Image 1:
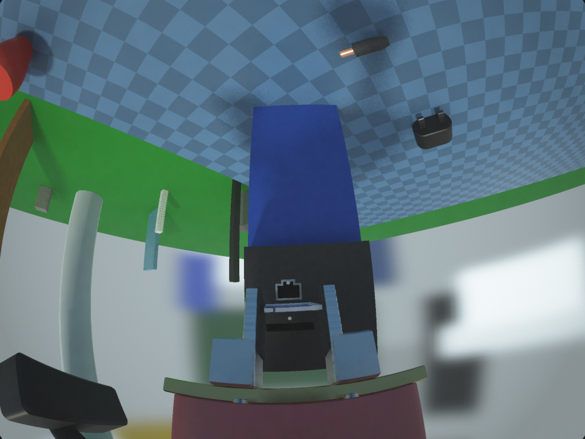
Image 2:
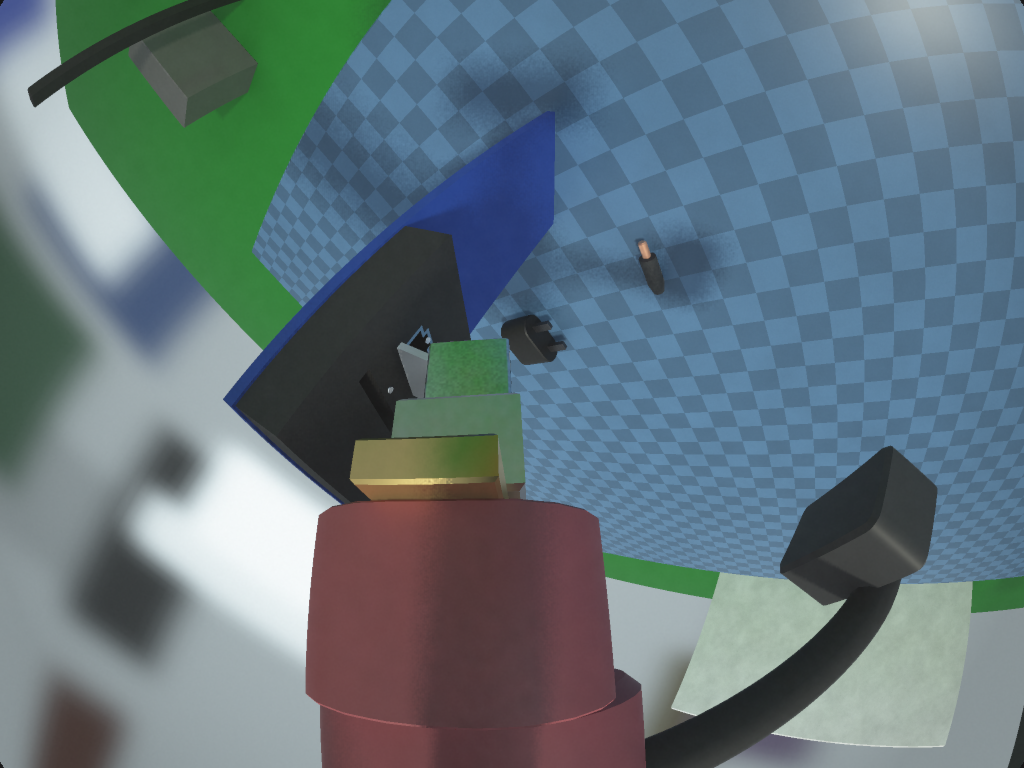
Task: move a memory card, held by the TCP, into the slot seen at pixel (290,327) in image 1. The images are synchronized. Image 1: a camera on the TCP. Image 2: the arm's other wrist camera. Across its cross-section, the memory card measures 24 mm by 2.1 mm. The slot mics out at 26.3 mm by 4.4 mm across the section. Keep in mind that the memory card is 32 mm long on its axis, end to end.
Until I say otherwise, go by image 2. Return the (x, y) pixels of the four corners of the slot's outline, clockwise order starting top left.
[369, 368], [397, 420], [389, 432], [358, 381]
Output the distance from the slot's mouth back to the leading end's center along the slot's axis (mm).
1
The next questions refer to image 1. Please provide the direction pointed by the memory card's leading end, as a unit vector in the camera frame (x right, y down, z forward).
[-0.08, 0.32, 0.94]
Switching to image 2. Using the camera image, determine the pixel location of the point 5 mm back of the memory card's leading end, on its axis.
[421, 377]
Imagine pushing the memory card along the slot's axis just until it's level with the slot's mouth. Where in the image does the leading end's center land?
[404, 369]
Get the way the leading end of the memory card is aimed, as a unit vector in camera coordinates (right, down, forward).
[-0.90, -0.38, 0.22]
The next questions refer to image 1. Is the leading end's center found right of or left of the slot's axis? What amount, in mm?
1 mm left
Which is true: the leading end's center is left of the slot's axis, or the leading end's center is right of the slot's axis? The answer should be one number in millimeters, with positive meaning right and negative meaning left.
-1
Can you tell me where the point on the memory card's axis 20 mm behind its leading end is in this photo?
[291, 307]
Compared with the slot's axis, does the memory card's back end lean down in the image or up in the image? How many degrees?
1° up
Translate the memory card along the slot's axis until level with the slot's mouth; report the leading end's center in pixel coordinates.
[288, 305]
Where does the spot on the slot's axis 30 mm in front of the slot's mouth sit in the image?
[289, 337]
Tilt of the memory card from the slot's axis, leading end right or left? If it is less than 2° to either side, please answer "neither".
left
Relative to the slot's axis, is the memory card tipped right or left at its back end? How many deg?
5° right
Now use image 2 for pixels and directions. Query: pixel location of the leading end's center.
[407, 370]
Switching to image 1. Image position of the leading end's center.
[288, 305]
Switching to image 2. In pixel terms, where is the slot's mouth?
[380, 403]
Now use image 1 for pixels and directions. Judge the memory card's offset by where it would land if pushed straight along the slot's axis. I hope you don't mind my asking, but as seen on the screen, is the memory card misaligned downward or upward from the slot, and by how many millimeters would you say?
Upward, 12 mm
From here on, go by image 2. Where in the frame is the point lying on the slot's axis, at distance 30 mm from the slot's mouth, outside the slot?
[472, 446]
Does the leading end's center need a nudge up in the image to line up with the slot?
no
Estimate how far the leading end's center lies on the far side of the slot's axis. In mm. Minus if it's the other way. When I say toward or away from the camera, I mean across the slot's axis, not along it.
5
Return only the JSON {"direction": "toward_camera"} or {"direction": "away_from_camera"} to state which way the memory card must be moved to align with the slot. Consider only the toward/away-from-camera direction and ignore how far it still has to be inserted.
{"direction": "toward_camera"}
